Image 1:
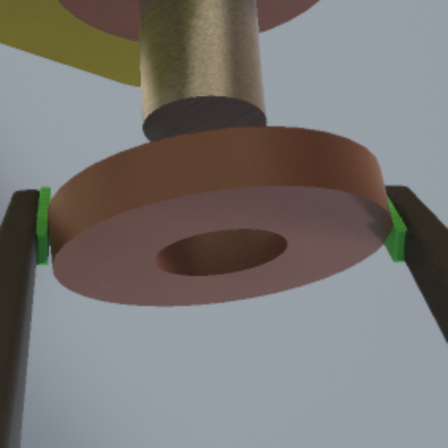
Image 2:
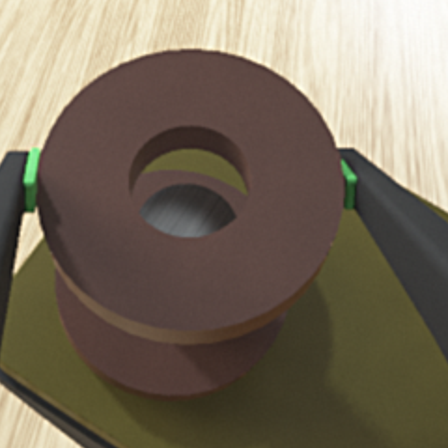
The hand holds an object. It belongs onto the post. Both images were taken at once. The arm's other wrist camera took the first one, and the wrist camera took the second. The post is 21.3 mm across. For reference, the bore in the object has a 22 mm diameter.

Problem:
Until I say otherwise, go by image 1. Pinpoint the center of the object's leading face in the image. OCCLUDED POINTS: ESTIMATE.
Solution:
[212, 198]

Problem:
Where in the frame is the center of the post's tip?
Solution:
[204, 126]

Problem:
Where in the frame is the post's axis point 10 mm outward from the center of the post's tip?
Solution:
[207, 178]

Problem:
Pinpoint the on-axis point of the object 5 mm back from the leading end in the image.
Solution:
[216, 226]

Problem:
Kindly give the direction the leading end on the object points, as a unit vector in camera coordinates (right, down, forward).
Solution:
[-0.09, -0.90, 0.43]

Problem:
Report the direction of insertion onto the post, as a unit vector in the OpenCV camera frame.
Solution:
[0.00, -0.88, 0.47]

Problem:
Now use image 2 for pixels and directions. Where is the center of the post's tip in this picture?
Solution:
[187, 232]

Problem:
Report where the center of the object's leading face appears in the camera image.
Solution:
[189, 201]

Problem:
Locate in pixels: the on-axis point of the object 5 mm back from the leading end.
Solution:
[189, 190]

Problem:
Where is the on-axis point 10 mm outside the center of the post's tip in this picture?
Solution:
[192, 215]

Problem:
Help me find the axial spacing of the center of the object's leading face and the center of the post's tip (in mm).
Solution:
12.9 mm

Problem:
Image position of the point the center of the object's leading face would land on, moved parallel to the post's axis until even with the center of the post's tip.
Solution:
[183, 224]

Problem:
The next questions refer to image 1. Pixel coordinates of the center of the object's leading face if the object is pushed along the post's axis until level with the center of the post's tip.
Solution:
[207, 131]

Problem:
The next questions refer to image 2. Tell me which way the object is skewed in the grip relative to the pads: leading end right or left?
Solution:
Right

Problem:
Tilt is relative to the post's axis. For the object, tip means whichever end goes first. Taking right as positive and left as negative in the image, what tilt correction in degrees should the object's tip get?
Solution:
-6°

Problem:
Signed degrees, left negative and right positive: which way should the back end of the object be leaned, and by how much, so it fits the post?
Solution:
+6°

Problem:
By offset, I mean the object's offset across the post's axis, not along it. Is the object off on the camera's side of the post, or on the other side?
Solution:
the other side

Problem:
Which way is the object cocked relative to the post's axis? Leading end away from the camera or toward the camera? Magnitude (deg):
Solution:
Toward, 1°

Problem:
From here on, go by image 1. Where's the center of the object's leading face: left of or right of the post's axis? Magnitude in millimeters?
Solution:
Right, 0.5 mm

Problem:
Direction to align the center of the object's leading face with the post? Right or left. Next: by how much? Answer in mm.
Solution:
Left, 0.5 mm

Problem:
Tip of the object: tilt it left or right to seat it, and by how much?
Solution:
Right by 5°
